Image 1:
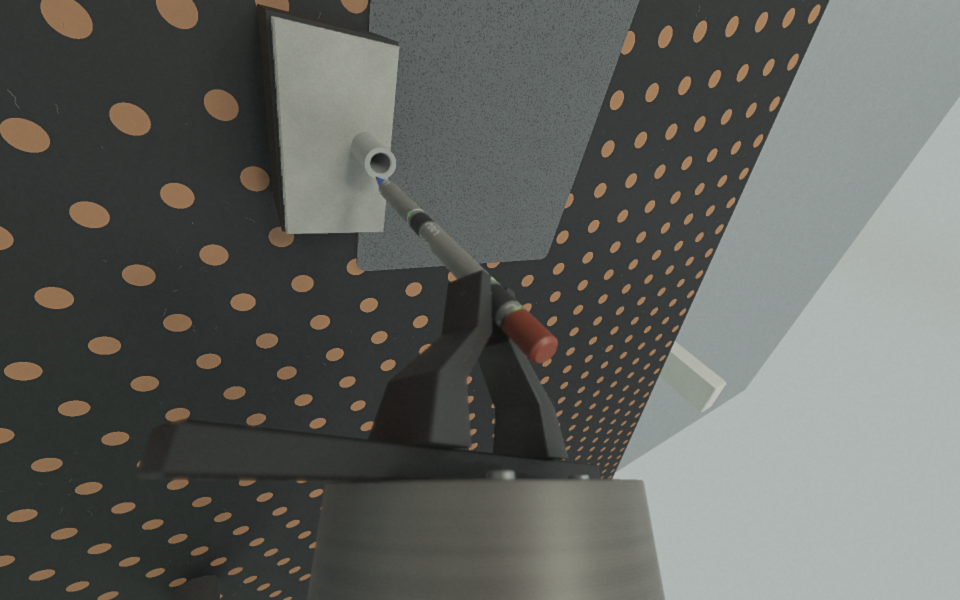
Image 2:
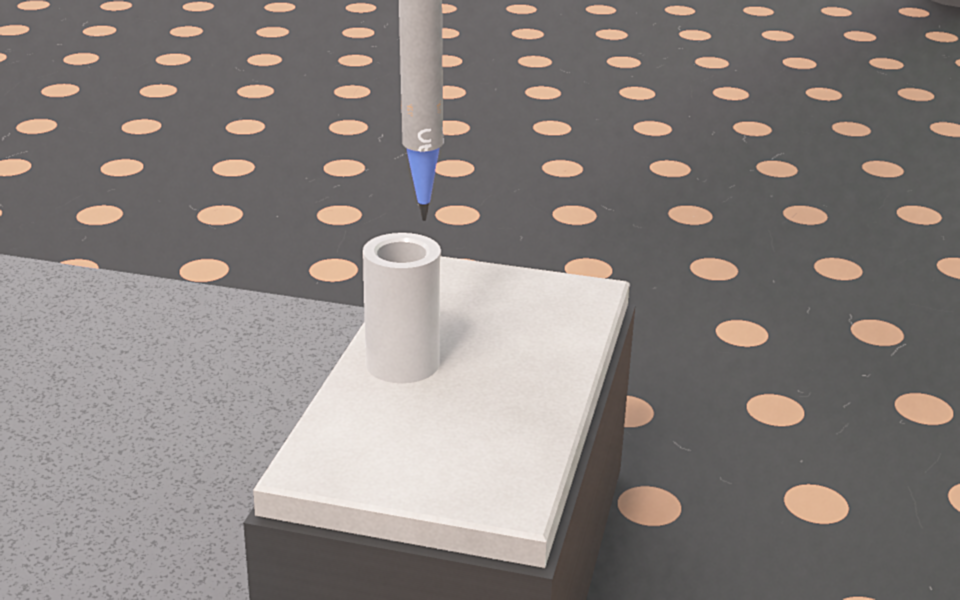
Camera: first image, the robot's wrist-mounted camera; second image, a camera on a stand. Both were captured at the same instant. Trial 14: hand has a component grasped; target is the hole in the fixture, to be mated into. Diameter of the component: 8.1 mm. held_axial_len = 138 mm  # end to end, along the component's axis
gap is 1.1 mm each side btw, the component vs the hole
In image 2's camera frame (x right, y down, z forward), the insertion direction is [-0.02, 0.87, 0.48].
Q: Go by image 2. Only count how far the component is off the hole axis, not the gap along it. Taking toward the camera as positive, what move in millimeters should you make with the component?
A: 4.0 mm

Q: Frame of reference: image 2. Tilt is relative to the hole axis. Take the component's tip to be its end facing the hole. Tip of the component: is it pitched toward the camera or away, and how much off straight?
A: Away, 3.2°

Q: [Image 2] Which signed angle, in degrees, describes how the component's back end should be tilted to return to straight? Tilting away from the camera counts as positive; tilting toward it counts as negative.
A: +3.2°

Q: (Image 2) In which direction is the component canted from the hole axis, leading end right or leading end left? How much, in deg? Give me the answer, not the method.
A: right, 1.0°
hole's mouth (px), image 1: [380, 163]
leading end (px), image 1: [376, 177]
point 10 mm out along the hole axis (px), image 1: [386, 170]
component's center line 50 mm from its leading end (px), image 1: [412, 214]
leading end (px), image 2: [424, 220]
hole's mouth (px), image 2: [401, 250]
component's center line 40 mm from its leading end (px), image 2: [421, 35]
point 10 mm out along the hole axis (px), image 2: [401, 205]
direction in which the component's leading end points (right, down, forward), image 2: [-0.01, 0.85, 0.53]
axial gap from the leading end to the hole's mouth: 4.9 mm
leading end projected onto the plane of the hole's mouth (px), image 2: [424, 241]
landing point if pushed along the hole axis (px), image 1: [373, 173]
